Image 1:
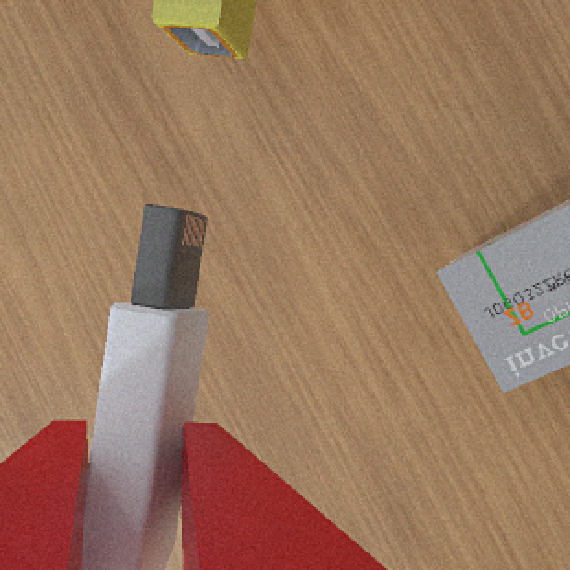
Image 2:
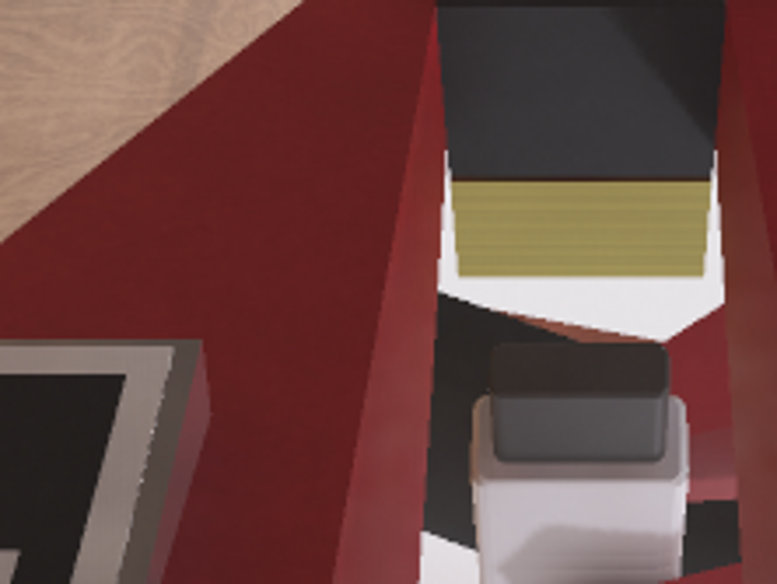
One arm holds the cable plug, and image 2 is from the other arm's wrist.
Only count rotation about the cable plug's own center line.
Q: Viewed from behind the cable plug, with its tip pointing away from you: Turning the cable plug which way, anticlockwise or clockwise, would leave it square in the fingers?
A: clockwise
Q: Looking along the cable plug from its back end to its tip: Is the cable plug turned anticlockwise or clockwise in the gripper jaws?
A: anticlockwise
